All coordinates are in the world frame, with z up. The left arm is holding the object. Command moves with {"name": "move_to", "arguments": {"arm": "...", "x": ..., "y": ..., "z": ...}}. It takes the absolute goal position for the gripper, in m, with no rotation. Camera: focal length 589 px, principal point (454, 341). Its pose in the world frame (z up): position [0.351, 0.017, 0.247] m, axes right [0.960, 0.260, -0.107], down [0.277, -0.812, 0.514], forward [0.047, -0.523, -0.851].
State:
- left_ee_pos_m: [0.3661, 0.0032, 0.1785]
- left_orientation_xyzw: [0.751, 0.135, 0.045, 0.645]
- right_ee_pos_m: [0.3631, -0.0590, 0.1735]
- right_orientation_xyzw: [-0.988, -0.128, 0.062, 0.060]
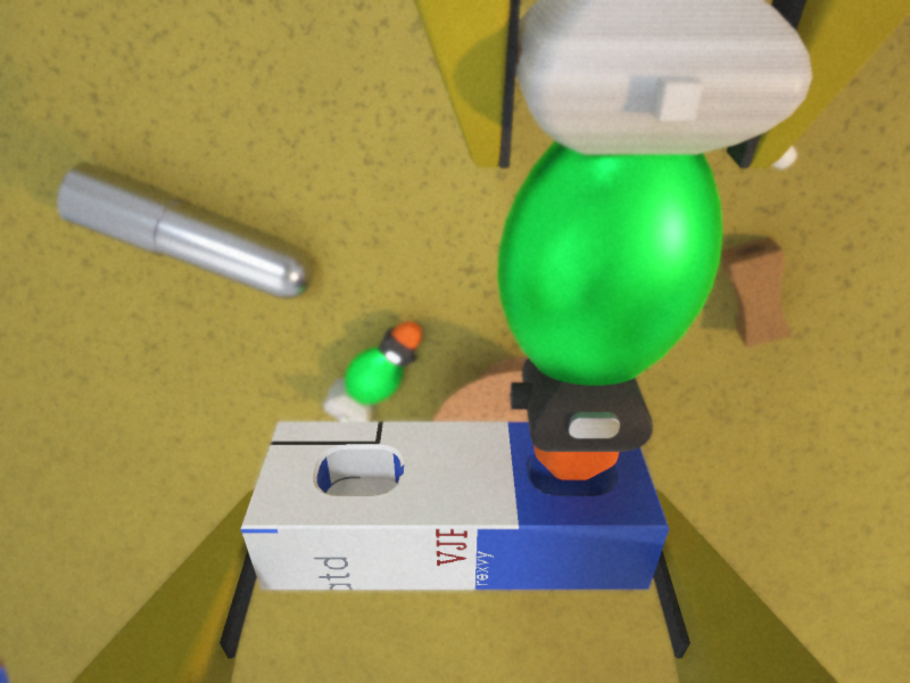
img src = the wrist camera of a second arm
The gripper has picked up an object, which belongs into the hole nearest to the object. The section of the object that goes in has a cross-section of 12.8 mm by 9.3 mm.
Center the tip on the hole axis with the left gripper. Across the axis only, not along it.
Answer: {"name": "move_to", "arguments": {"arm": "left", "x": 0.3661, "y": 0.0032, "z": 0.1783}}
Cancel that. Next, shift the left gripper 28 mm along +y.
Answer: {"name": "move_to", "arguments": {"arm": "left", "x": 0.3661, "y": 0.0312, "z": 0.1785}}
